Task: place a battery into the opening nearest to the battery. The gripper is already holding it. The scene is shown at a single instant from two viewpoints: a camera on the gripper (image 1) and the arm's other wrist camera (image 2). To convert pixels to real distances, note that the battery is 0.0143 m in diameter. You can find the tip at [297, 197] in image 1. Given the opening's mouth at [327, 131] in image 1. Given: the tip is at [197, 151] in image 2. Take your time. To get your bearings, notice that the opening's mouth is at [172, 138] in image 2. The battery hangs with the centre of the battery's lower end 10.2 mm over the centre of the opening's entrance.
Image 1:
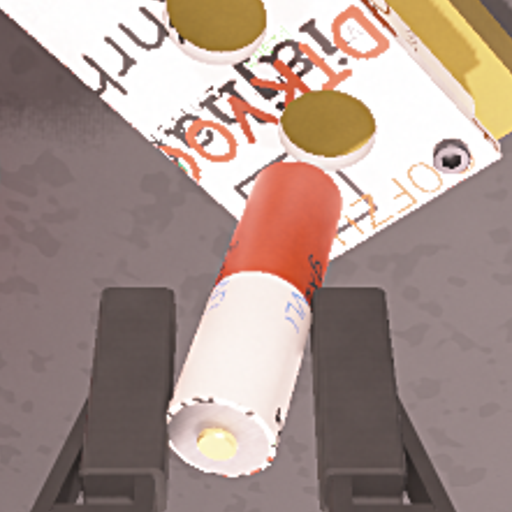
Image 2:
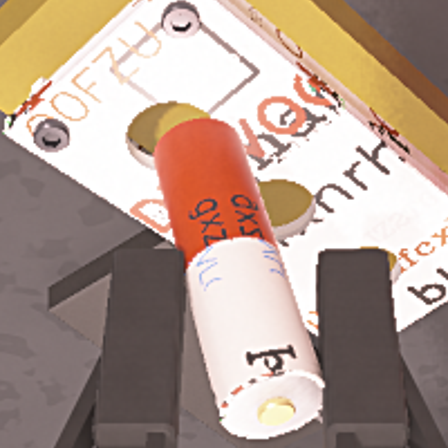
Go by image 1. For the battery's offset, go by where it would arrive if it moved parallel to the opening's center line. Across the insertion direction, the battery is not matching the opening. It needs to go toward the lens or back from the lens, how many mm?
Toward the lens, 5.5 mm.

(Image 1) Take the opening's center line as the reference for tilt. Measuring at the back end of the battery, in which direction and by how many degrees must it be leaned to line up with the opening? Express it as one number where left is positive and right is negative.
-7°

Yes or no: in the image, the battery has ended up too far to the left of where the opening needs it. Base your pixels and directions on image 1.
Yes

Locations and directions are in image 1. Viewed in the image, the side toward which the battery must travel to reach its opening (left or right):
Right

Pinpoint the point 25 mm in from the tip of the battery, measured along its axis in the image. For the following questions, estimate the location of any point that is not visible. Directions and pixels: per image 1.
[262, 305]

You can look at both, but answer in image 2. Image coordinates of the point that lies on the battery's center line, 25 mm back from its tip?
[232, 266]

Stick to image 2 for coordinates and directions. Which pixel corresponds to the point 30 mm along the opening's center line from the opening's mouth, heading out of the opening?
[183, 268]

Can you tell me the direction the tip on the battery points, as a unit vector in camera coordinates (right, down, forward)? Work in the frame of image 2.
[-0.23, -0.73, 0.65]

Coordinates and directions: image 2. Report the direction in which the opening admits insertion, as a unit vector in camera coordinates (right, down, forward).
[-0.10, -0.73, 0.68]

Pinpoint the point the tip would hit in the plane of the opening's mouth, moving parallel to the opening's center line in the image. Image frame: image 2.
[193, 111]

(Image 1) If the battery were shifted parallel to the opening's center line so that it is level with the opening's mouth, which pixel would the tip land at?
[302, 157]

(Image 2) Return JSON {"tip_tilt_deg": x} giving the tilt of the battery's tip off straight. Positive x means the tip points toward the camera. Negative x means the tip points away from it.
{"tip_tilt_deg": 2}

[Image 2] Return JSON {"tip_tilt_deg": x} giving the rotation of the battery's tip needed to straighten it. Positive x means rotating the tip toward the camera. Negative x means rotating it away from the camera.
{"tip_tilt_deg": -2}
